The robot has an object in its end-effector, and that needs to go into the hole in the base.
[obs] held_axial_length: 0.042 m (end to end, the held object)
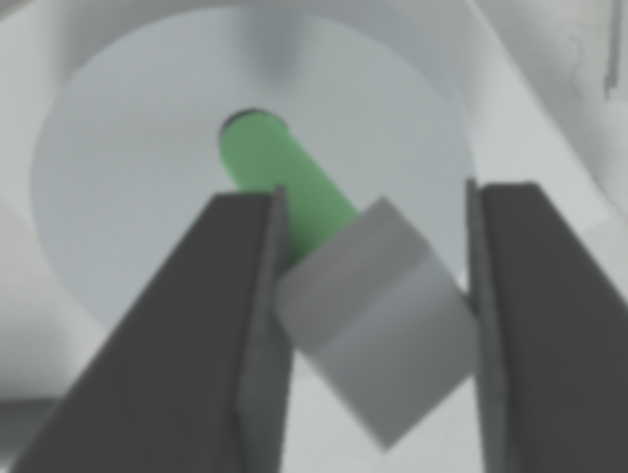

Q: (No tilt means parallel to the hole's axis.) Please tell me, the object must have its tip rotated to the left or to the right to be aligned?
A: To the right.

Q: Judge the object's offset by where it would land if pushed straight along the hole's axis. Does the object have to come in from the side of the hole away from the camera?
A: No

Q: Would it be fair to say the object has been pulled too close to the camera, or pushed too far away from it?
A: pulled

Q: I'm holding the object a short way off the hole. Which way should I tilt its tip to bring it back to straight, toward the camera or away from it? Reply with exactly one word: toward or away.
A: toward

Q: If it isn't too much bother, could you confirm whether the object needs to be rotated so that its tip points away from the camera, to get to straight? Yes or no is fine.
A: No

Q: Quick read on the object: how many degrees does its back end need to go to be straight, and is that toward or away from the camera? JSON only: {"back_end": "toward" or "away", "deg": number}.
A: {"back_end": "away", "deg": 16}
